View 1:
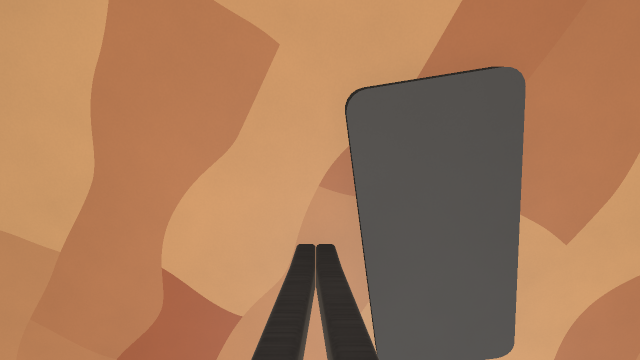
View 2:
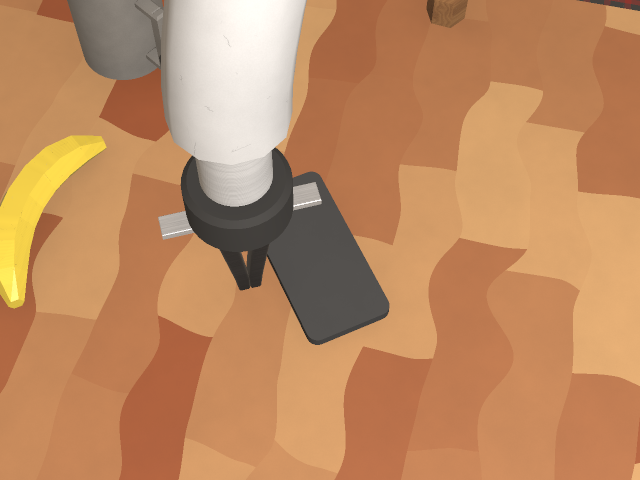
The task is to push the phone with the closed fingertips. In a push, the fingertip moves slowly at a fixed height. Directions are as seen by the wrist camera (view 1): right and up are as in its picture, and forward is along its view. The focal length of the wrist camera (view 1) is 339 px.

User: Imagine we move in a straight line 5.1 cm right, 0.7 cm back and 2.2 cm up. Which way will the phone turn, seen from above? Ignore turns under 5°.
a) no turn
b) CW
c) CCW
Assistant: b
